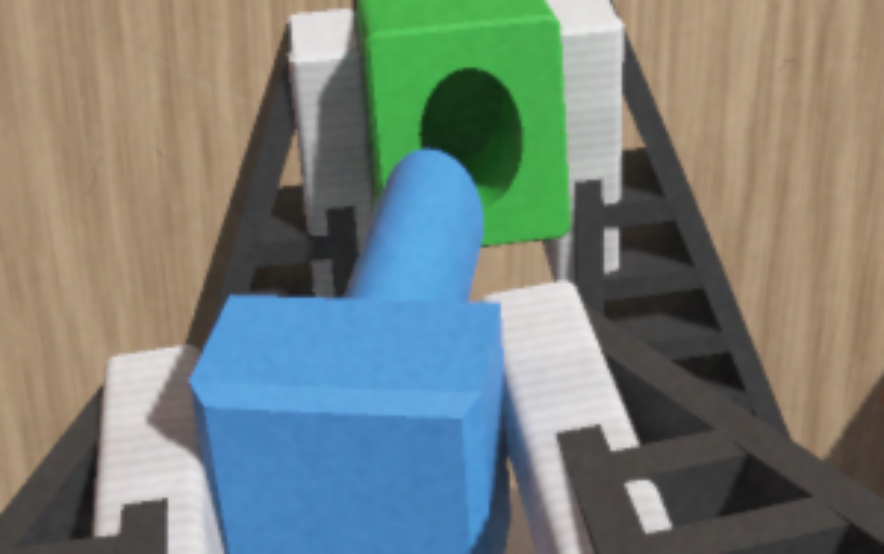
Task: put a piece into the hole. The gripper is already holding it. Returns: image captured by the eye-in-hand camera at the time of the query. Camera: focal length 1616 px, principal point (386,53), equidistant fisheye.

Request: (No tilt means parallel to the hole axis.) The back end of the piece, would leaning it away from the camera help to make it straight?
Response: No
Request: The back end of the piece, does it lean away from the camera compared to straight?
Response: Yes
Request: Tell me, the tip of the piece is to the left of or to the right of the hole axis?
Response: left
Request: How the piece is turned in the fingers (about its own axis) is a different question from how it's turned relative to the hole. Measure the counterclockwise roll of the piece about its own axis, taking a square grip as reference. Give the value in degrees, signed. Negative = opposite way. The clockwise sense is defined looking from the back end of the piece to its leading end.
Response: -3
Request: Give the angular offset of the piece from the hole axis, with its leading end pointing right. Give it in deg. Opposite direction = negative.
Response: 15
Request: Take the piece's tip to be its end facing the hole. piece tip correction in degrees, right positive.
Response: -15
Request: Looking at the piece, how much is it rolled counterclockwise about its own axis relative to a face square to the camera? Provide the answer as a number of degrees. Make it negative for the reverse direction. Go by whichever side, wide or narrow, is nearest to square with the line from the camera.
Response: 18
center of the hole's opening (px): (471,140)
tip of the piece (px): (432,217)
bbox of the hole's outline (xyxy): [419, 67, 523, 209]
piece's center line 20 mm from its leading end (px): (386,370)
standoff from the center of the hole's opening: 14 mm
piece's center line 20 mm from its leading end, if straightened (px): (465,342)
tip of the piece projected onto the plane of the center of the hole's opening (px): (414,149)
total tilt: 16°
